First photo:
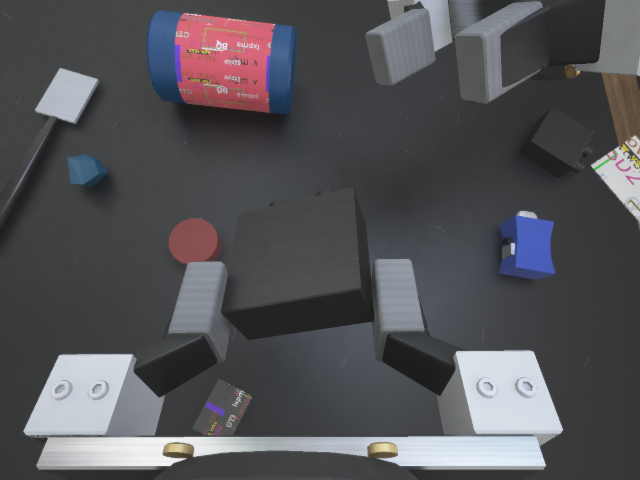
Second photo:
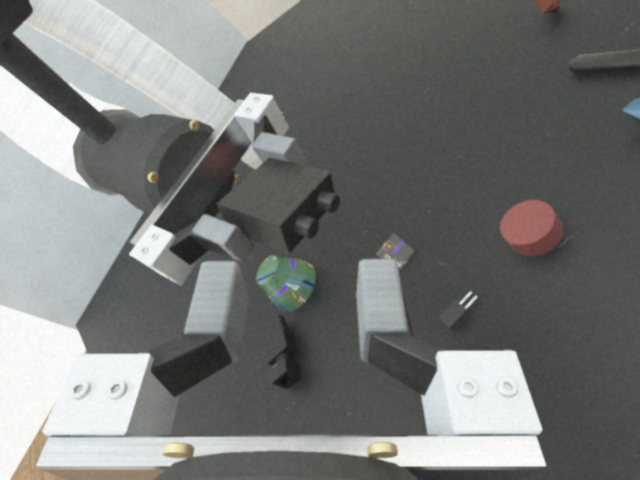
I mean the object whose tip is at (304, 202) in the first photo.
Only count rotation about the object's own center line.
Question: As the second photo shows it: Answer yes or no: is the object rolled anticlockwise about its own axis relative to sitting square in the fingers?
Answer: No
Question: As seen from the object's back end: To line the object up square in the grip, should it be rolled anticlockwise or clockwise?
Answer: Clockwise
